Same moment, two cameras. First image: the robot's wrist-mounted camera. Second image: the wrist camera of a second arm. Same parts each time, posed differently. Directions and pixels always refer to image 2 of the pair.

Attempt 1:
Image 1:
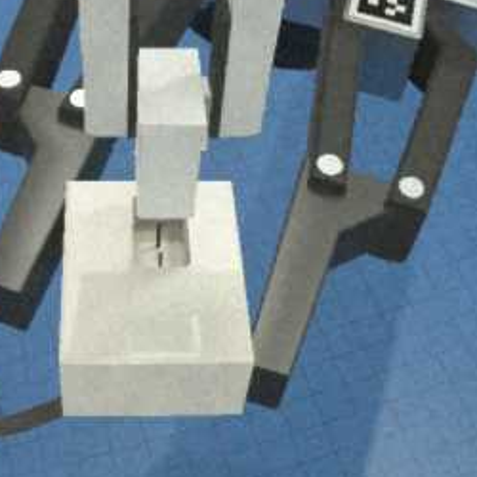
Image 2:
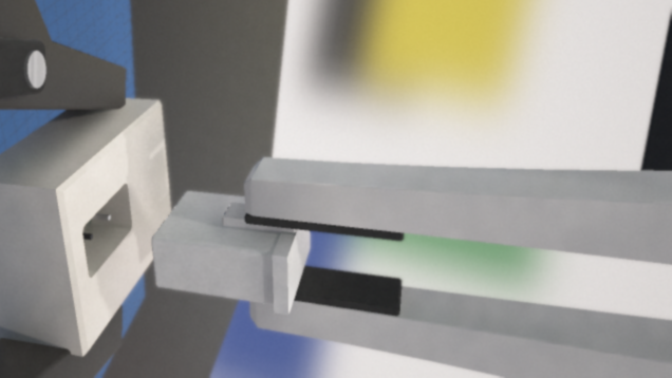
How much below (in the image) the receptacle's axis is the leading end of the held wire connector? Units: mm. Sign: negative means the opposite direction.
0
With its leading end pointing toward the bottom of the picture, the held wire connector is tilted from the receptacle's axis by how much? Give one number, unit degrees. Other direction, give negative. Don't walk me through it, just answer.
0
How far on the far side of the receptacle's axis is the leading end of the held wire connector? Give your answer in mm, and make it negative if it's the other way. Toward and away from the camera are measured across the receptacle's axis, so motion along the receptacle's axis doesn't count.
0
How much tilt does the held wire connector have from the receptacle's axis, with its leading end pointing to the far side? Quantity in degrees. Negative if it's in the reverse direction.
0
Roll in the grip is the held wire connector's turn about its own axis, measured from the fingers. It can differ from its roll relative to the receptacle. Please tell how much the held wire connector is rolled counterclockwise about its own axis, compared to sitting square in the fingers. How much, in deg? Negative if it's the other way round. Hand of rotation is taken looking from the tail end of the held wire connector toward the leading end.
0
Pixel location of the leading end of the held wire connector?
[172, 236]
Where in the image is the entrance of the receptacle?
[109, 228]
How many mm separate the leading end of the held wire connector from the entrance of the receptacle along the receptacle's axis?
11 mm

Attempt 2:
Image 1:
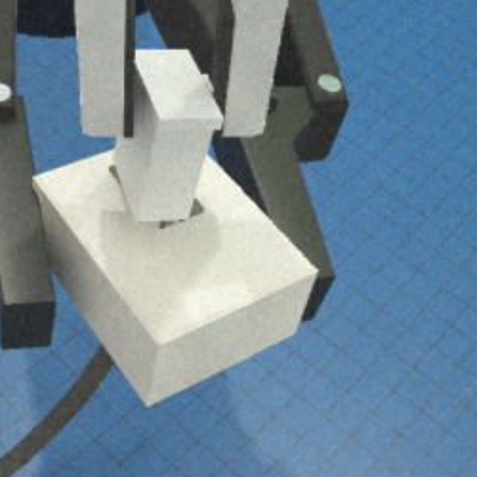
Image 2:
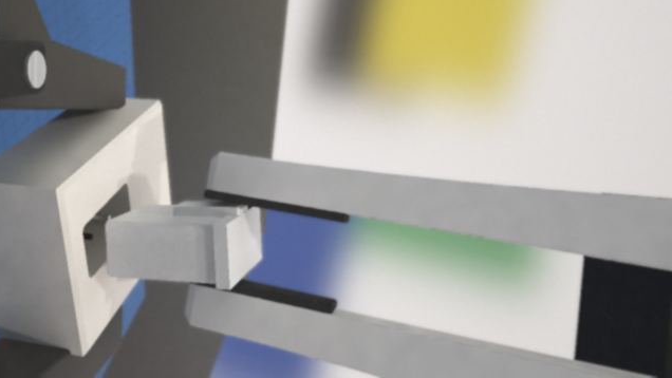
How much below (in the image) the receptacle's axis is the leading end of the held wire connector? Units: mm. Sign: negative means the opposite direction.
+1
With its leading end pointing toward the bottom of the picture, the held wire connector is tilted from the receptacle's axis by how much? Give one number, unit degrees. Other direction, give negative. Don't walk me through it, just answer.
+5
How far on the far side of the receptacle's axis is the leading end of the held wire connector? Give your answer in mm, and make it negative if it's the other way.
+2
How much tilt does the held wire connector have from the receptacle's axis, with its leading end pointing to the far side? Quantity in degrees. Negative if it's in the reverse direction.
+3
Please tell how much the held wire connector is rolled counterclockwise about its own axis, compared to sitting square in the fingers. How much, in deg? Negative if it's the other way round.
+13
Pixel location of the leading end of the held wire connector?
[128, 238]
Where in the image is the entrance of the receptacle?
[109, 228]
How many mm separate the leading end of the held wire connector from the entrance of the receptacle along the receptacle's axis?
2 mm

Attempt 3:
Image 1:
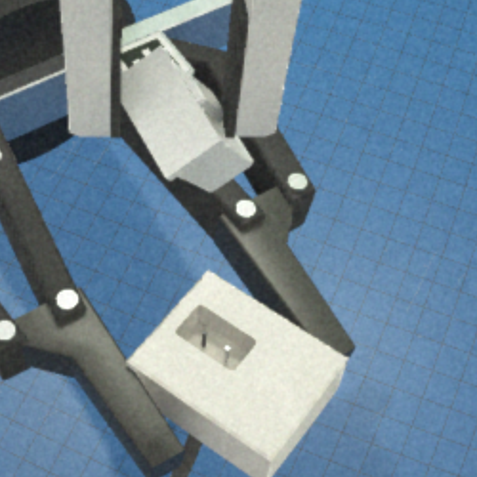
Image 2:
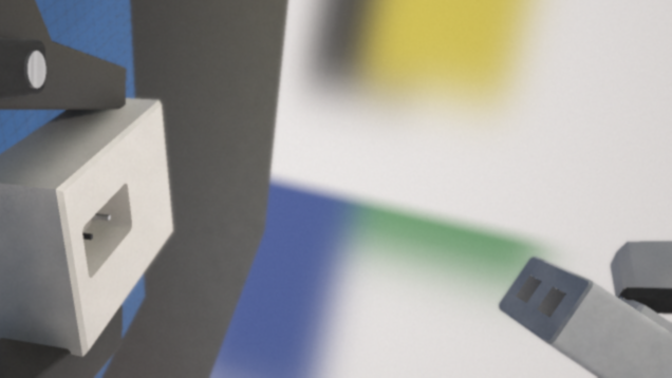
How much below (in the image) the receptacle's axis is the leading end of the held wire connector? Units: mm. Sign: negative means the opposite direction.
+1
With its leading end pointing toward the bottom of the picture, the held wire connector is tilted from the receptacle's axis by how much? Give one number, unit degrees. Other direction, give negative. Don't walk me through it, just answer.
-27
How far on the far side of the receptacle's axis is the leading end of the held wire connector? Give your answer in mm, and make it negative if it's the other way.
-4
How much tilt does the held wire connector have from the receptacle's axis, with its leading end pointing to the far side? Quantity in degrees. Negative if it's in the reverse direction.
-20
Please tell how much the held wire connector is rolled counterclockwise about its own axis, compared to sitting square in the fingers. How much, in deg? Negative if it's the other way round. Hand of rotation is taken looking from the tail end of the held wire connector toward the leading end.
+30
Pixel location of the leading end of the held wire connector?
[539, 295]
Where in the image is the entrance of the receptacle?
[109, 228]
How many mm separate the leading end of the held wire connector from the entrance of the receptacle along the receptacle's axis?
60 mm
